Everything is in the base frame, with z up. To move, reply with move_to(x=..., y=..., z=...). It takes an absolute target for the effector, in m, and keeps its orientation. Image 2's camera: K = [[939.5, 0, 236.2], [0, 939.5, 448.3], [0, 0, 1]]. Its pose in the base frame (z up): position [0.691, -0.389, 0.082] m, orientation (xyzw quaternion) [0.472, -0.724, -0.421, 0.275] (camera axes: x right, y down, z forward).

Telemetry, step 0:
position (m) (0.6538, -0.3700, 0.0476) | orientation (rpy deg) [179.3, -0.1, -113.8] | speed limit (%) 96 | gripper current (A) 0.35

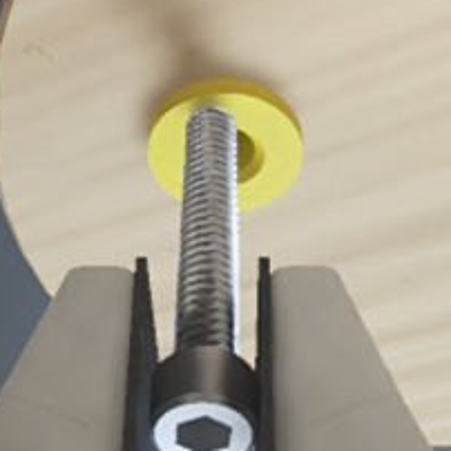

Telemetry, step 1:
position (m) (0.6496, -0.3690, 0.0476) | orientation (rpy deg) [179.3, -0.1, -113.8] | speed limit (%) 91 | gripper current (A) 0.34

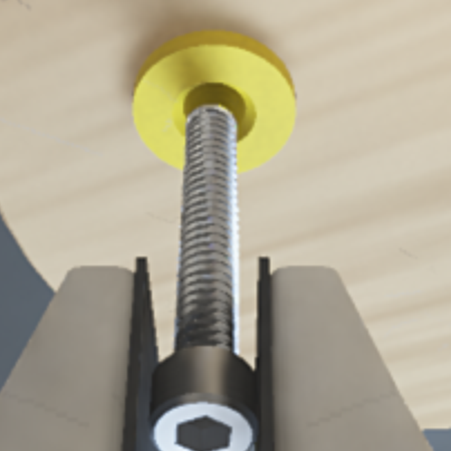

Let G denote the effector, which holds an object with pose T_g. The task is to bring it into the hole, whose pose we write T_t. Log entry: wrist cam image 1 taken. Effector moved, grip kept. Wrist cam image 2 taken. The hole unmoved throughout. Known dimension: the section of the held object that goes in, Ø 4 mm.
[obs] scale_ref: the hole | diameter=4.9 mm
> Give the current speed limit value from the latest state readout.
91%
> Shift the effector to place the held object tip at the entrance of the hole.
move_to(x=0.6493, y=-0.3691, z=0.0462)
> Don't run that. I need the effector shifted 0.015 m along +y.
move_to(x=0.6496, y=-0.3540, z=0.0476)
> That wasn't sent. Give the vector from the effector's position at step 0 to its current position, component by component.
(-0.0042, 0.0010, 0.0000)
